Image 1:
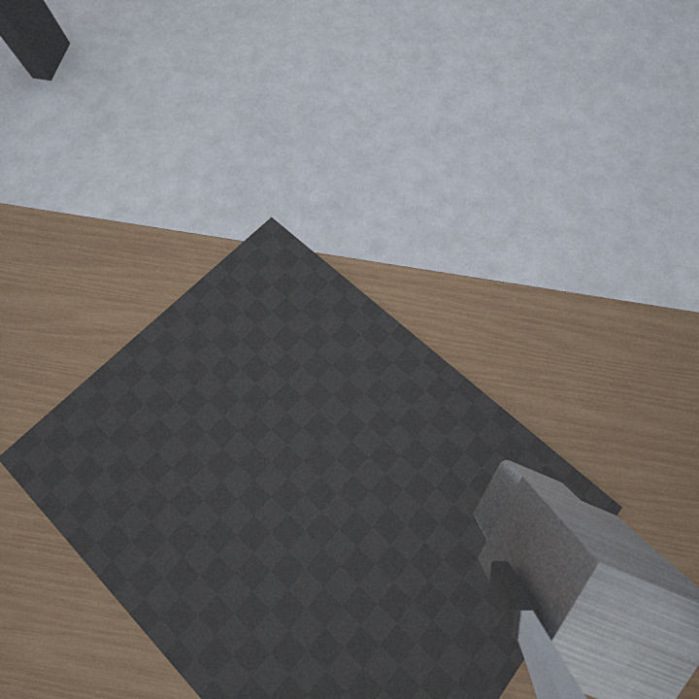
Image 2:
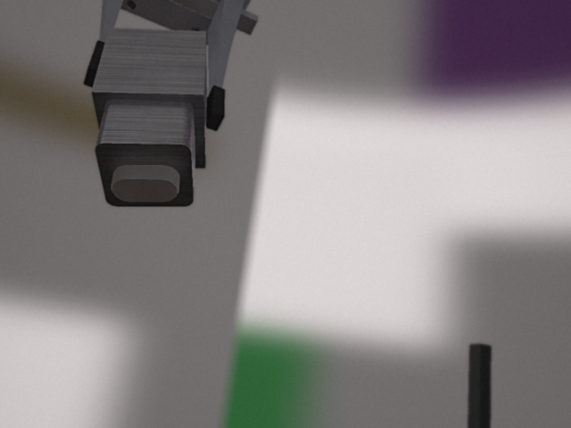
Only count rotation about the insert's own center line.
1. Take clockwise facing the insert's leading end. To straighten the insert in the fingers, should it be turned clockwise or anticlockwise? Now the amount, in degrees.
22° clockwise
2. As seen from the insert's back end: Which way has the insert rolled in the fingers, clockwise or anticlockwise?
Clockwise
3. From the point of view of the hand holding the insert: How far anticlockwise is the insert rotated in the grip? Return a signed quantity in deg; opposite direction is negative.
-22
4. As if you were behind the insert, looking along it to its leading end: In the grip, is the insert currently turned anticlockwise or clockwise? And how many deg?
22° clockwise
